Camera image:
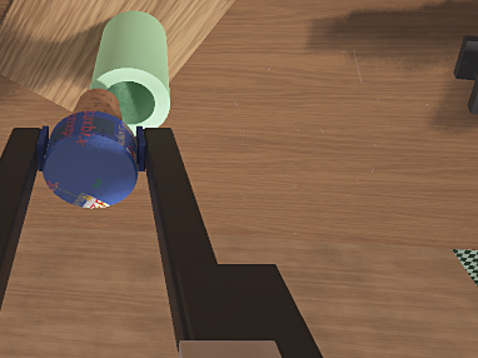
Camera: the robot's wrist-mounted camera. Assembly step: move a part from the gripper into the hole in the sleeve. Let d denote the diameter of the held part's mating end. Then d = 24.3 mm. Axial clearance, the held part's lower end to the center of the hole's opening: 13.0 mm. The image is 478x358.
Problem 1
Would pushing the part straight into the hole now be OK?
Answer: Not yet. Swing the part's rear end 2° left and 2° away from the camera, pivoting on its tip. Move the part 13 mm right and 6 mm away from the camera. Then slide it straight in.
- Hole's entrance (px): [128, 103]
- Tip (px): [98, 106]
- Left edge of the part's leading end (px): [77, 103]
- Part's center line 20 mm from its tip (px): [94, 134]
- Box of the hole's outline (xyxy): [102, 81, 155, 124]
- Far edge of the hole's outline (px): [125, 124]
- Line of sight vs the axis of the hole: 35°
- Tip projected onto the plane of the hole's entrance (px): [101, 90]
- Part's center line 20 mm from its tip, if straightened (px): [92, 135]
